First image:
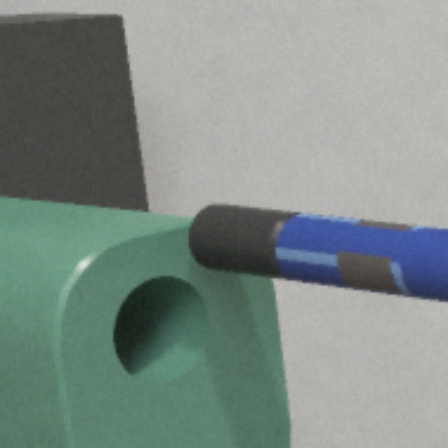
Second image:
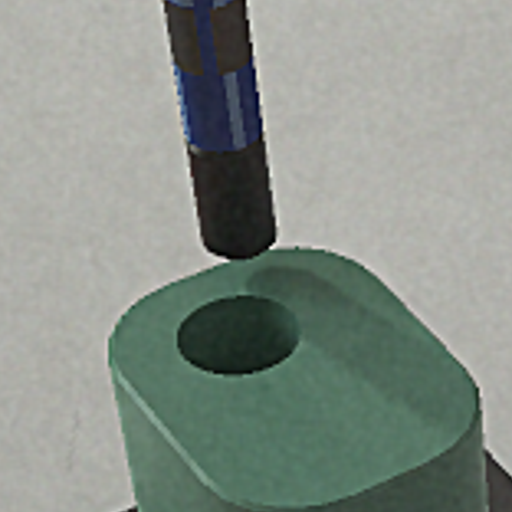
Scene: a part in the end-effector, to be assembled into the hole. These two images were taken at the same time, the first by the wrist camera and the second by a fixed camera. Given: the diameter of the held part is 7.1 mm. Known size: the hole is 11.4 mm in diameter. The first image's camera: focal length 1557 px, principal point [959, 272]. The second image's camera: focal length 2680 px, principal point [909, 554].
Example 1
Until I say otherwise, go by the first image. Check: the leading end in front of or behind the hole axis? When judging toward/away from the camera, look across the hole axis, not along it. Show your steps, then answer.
The first image: leading end at [210, 235], hole at [162, 329]
The second image: leading end at [240, 243], hole at [239, 335]
Let g be the gap along the axis, d the offset away from the first image's camera, and s the offset downward in the first image
s ≈ -10.5 mm
In the first image it looks 2.7 mm out along the axis: 0.63 g + 0.78 d + 0.04 s = 2.7
In the second image it looks 1.4 mm across the axis (right is positive): 1.0 d + 0.06 s = 1.4
Solving: g = 2.4 mm, d = 2.0 mm
Answer: behind
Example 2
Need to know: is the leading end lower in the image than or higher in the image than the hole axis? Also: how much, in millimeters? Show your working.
Leading end at [210, 235], hole at [162, 329]
Gap along the axis ≈ 2.3 mm
Pushed straight in, it lands at [195, 234]
Its miss has a component of 99.1 px toward the top of the picture
Scale that way ≈ 9.47 px/mm
Offset = 99.1 / 9.47 = 10.5 mm
Answer: higher, 10.5 mm
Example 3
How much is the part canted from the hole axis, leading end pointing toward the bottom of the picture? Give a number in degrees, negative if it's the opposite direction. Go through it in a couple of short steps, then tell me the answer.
Leading end at [210, 235]
20 mm back along its center line: [350, 253]
If it were straight, that would be at [350, 251]
The difference has a component of 1.9 px toward the bottom of the picture
At about 9.92 px/mm, that's 1.9 / 9.92 = 0.2 mm
Its rear end leans asin(0.2 / 20) = 1° that way, so its leading end points toward the top of the picture
Answer: -1
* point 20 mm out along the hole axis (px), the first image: [301, 350]
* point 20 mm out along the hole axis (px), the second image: [213, 162]
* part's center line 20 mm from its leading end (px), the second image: [215, 70]
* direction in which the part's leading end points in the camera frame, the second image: [-0.06, 0.70, 0.72]
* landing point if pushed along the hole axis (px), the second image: [243, 262]
